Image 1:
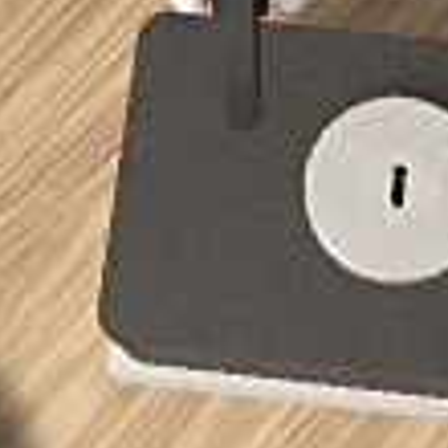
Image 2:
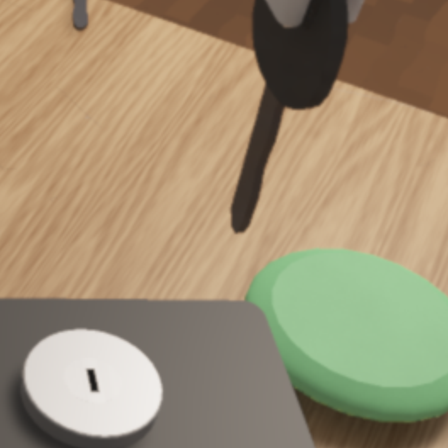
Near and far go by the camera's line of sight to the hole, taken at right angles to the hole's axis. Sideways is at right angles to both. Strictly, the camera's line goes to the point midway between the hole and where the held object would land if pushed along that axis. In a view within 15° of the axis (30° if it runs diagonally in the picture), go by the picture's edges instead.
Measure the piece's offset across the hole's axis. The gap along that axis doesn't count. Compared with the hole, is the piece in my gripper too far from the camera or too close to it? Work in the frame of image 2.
It's too far from the camera.

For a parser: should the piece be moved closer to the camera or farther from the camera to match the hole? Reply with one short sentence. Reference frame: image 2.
It should be moved closer to the camera.

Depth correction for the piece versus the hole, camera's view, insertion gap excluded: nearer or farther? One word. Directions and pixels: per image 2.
nearer

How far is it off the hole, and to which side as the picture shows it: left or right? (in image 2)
20 mm to the right

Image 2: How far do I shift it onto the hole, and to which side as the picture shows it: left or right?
20 mm to the left

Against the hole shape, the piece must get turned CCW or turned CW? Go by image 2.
CW

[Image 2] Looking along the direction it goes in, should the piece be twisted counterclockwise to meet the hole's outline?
No.
